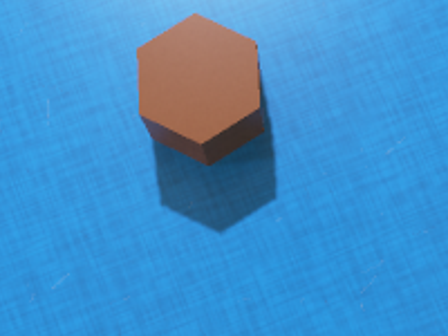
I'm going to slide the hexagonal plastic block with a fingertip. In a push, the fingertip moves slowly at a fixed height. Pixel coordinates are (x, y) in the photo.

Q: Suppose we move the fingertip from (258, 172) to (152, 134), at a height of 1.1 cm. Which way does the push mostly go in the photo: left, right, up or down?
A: left

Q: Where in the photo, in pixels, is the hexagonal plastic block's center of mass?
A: (202, 91)

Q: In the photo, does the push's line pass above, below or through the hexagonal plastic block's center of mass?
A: Below it

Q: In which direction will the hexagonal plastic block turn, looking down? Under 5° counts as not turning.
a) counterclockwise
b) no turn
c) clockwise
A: c
